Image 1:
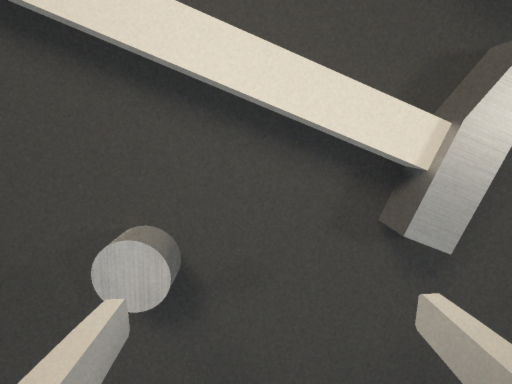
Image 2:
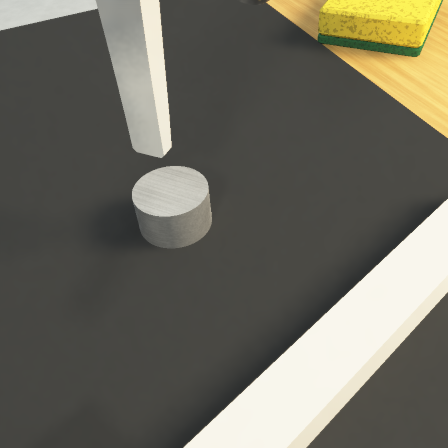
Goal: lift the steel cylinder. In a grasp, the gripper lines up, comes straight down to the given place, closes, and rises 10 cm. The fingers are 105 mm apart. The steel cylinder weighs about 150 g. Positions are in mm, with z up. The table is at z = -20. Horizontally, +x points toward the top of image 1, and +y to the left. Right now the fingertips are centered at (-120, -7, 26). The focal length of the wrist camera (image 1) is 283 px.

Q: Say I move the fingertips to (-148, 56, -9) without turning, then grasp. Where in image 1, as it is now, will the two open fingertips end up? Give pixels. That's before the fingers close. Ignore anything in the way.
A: (32, 323) and (246, 318)

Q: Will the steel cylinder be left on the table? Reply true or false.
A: true
